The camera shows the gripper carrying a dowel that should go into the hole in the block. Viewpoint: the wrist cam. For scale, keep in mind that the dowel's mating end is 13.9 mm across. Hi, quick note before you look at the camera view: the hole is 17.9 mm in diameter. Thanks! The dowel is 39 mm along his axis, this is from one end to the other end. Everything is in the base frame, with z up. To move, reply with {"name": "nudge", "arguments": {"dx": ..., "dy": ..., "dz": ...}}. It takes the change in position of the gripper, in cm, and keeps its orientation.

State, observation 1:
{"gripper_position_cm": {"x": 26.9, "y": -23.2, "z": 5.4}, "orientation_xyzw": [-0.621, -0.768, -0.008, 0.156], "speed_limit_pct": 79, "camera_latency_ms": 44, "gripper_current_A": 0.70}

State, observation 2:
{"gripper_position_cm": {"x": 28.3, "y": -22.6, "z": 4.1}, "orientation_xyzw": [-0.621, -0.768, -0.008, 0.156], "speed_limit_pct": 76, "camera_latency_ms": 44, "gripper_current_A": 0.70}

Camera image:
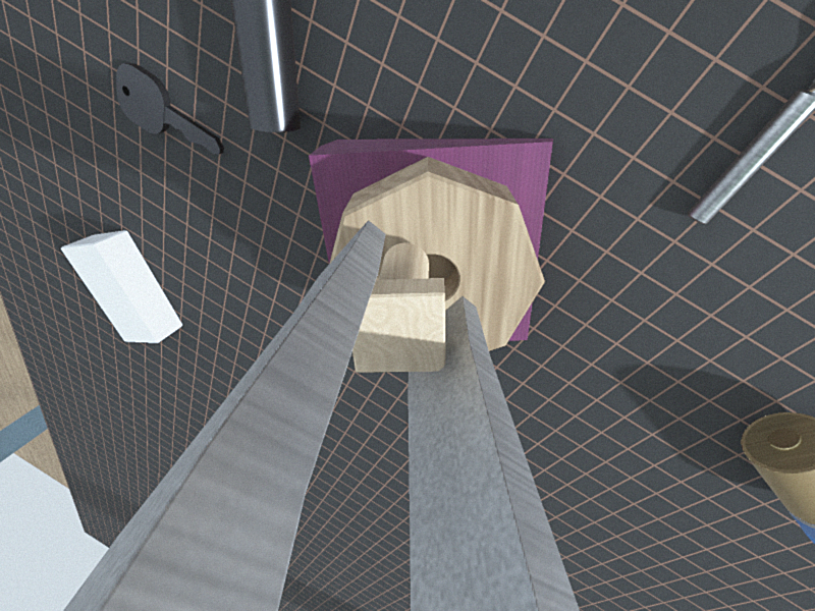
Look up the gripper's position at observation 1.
{"x": 26.9, "y": -23.2, "z": 5.4}
